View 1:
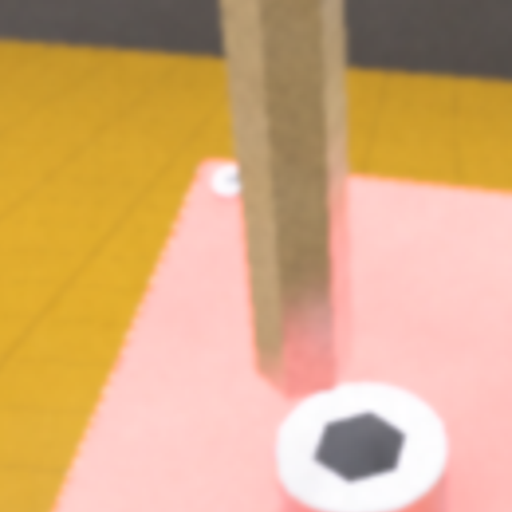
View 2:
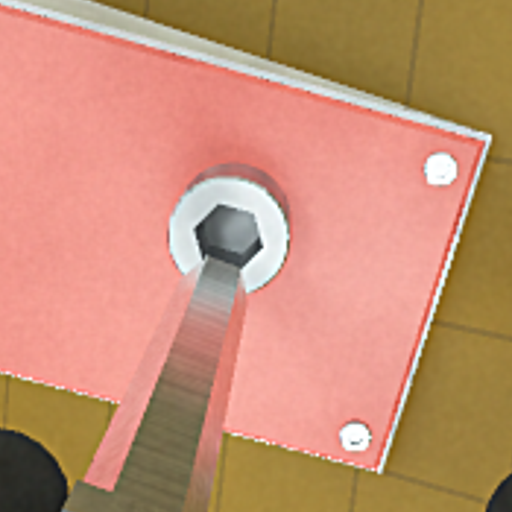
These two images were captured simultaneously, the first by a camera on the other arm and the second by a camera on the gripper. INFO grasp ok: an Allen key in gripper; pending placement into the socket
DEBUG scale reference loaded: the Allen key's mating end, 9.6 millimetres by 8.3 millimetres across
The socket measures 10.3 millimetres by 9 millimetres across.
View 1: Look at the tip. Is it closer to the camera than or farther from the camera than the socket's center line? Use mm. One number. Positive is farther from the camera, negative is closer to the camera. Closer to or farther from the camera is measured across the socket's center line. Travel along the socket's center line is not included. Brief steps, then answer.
View 1: tip at (304, 368), socket at (360, 446)
View 2: tip at (214, 289), socket at (228, 238)
Let g be the gap along the axis, d the offset away from view 1's camera, and s the offset to the right in view 1
s ≈ -4.7 mm
In view 1 it looks 8.0 mm out along the axis: 0.65 g + 0.76 d + 0.02 s = 8.0
In view 2 it looks 0.0 mm across the axis (right is positive): -0.95 d - 0.32 s = 0.0
Solving: g = 10.6 mm, d = 1.6 mm
So: 1.6
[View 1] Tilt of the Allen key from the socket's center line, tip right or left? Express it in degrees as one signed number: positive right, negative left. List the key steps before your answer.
Tip at (304, 368)
30 mm back along its center line: (289, 124)
If it were straight, that would be at (274, 125)
The difference has a component of 15.1 px right
At about 11.93 px/mm, that's 15.1 / 11.93 = 1.3 mm
Its tail end leans asin(1.3 / 30) = 2° that way, so its tip points left
So: -2
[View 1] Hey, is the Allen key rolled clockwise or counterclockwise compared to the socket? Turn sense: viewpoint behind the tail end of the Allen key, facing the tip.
clockwise
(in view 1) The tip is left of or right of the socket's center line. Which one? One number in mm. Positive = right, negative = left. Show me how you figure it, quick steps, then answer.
Tip at (304, 368), socket at (360, 446)
Gap along the axis ≈ 10.6 mm
Pushed straight in, it lands at (313, 439)
Its miss has a component of 46.1 px left
Scale that way ≈ 9.86 px/mm
Offset = 46.1 / 9.86 = 4.7 mm
So: -4.7
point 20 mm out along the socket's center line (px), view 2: (218, 272)
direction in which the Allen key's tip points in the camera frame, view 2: [0.02, -0.25, 0.97]
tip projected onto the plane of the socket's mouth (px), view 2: (219, 270)
